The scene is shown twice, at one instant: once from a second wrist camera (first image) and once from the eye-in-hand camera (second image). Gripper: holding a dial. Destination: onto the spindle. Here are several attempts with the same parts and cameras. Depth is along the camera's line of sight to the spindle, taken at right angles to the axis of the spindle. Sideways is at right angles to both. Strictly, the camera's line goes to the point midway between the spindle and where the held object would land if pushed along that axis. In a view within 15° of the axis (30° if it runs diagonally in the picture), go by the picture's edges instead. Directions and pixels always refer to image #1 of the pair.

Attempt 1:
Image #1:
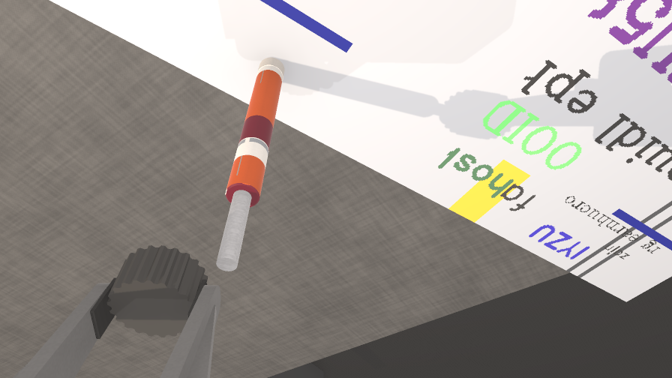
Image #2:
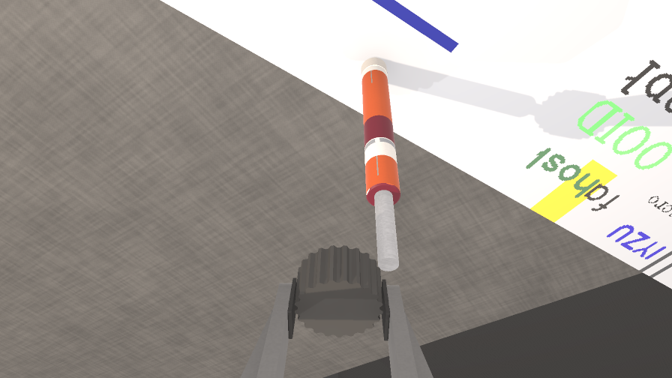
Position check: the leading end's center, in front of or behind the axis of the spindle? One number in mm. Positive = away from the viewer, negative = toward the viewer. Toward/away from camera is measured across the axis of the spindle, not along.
-0.2
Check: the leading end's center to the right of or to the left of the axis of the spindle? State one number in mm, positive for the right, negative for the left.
-17.6
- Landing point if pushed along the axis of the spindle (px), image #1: (174, 251)
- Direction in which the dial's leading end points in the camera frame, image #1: [0.02, -0.61, 0.79]

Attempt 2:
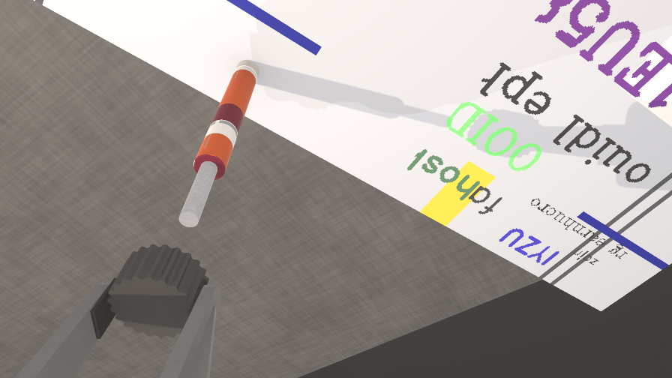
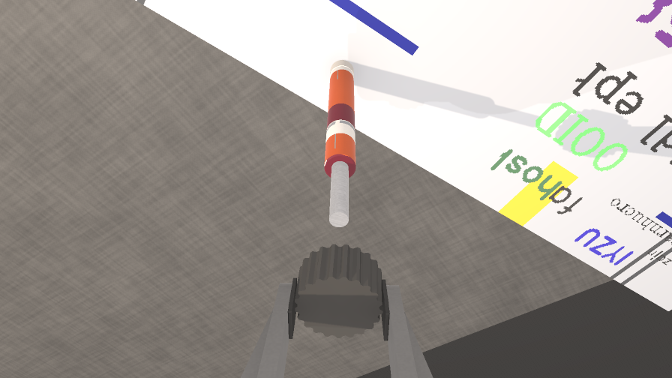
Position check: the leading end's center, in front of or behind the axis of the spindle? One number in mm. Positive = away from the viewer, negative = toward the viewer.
-1.3
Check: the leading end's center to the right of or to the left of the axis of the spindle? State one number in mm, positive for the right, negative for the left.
0.3
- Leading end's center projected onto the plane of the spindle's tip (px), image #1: (190, 217)
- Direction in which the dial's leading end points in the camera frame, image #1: [0.05, -0.57, 0.82]

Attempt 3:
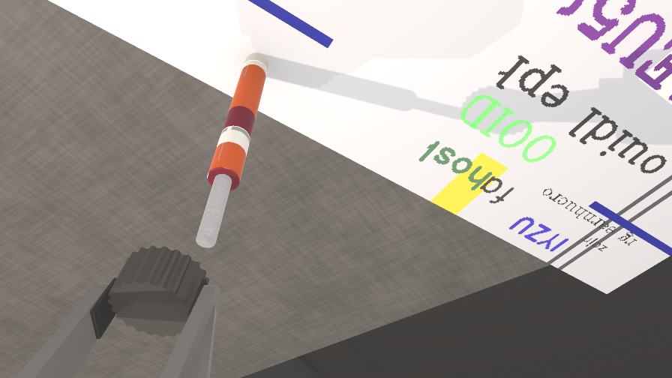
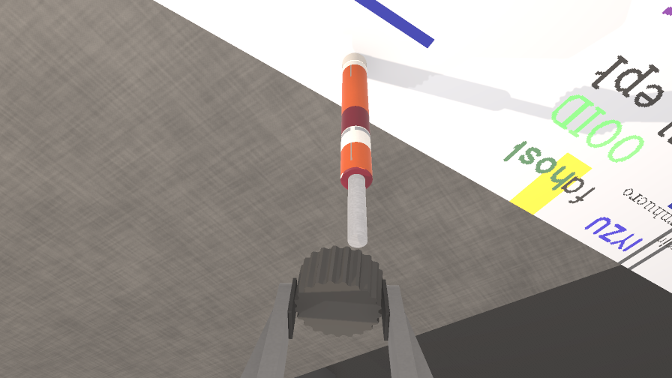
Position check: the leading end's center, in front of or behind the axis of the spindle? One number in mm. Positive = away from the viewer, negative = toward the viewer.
-5.8
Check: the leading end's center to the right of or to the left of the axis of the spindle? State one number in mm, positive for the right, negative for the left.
-8.4
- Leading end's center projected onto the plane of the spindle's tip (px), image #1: (185, 224)
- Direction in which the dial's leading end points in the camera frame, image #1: [0.10, -0.63, 0.77]

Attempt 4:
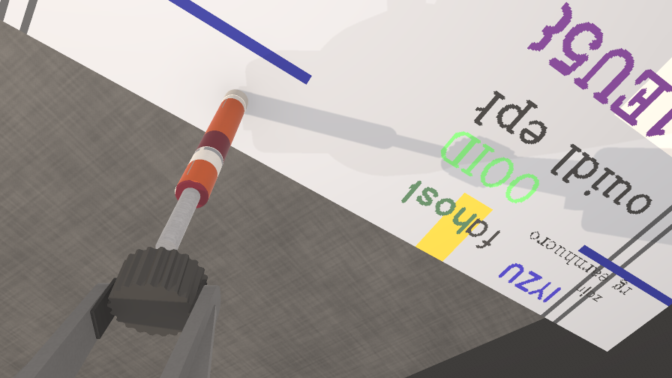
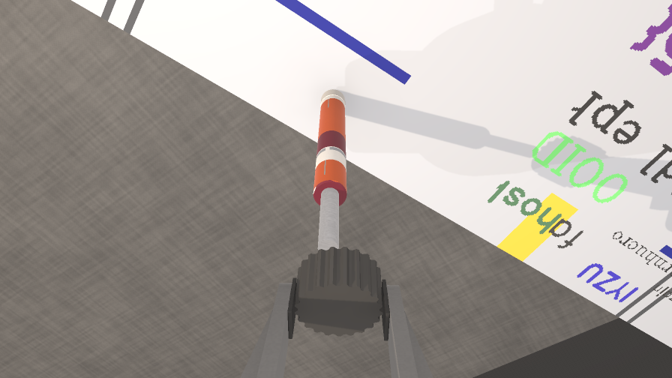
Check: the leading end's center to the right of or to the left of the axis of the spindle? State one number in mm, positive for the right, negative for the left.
3.4
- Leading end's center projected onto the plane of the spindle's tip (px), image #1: (177, 248)
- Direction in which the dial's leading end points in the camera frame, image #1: [0.02, -0.66, 0.75]

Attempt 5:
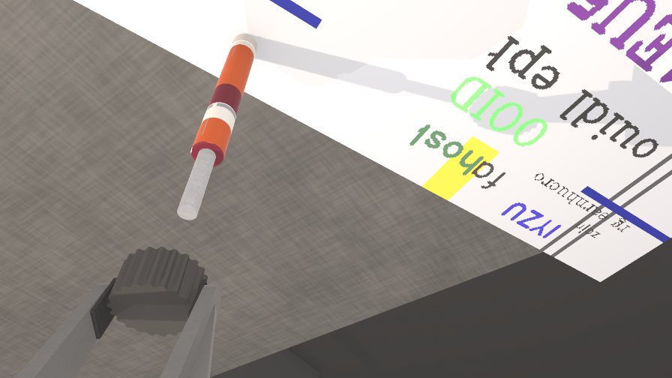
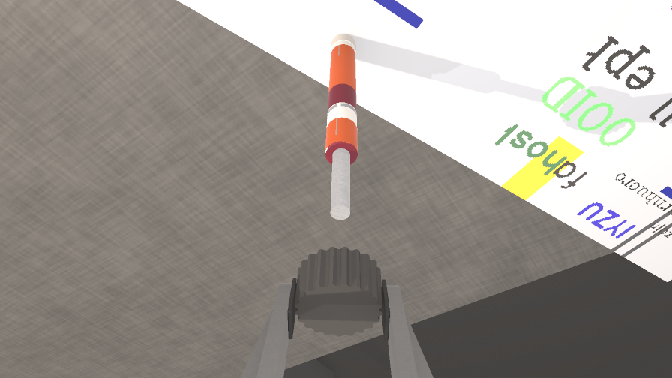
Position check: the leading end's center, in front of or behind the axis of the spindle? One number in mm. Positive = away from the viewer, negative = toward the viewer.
0.0
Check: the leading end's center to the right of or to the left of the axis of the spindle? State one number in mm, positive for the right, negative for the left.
0.0
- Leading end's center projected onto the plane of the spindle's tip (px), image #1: (187, 213)
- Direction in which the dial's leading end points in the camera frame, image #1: [0.02, -0.66, 0.75]
